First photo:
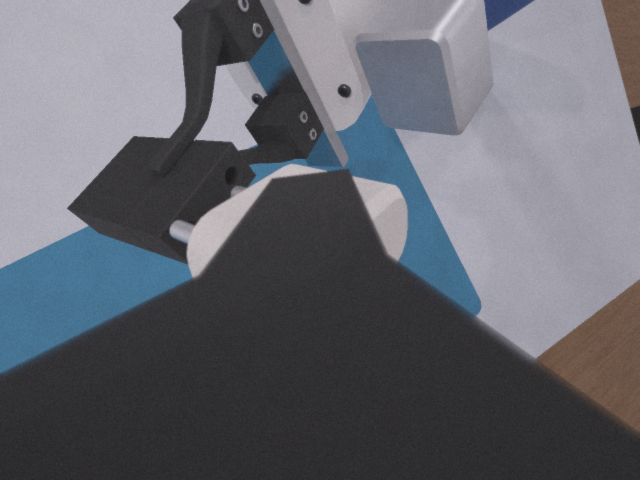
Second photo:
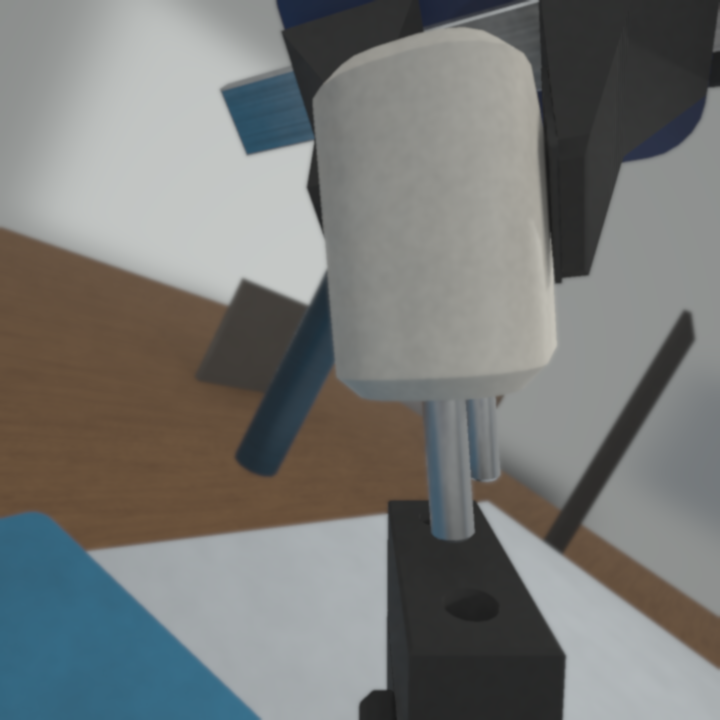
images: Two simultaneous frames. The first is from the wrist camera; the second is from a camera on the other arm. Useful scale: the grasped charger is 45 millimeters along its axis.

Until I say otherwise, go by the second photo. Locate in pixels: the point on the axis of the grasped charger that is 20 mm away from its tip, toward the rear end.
(459, 335)

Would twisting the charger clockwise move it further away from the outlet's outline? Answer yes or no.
Yes

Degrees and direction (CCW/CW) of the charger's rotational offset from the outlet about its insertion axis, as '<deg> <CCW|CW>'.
23 CW

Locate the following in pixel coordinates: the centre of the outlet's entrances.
(452, 553)

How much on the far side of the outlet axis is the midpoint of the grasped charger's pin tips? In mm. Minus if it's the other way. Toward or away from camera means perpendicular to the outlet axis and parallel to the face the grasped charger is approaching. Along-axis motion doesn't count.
4.6

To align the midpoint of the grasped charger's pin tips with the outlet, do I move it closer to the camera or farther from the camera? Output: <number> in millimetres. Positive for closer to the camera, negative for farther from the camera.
4.6

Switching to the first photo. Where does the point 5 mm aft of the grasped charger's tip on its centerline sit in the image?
(221, 214)

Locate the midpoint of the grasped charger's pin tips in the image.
(208, 210)

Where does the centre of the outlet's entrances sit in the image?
(212, 203)

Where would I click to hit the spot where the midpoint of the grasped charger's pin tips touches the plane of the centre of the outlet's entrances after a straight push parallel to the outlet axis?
(197, 207)

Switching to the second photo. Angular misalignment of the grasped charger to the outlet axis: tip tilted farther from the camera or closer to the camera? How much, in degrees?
2° closer

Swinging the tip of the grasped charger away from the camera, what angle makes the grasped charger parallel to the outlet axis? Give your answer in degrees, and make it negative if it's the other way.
2

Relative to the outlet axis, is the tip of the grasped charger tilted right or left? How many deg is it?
5° right

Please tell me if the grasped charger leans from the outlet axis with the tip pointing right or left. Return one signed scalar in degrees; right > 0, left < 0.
5

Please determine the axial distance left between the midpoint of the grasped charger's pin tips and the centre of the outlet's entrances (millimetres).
4.3

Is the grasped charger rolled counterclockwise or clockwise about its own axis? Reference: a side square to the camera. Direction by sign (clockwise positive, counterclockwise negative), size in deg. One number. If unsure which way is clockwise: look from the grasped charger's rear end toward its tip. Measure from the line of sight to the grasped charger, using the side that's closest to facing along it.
12

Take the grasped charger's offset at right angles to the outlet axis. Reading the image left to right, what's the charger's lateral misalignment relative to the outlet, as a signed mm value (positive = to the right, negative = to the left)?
+2.0 mm

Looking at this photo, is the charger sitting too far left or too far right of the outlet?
It's sitting too far right.

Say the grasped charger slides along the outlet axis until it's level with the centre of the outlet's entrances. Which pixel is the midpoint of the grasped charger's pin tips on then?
(470, 537)

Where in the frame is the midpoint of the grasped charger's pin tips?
(470, 502)

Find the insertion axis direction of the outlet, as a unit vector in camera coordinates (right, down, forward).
[0.00, 0.99, 0.12]

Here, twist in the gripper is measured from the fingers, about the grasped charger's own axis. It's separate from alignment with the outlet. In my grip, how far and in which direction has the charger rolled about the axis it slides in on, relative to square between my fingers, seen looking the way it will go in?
3° clockwise

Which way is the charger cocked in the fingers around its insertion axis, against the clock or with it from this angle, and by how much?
With the clock, 3°

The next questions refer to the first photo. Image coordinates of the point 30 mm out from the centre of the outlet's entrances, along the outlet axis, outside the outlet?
(300, 220)

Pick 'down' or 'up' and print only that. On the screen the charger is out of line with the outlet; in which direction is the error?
down

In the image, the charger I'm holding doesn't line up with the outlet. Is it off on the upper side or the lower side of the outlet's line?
lower

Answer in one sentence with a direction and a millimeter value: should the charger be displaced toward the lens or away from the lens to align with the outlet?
It should be displaced 4.5 mm away from the lens.

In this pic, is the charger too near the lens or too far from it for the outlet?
Too near

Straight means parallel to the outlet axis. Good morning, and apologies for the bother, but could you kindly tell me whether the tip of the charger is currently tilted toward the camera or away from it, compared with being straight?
Toward

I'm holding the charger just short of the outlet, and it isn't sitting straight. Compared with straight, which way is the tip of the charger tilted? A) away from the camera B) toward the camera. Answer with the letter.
B
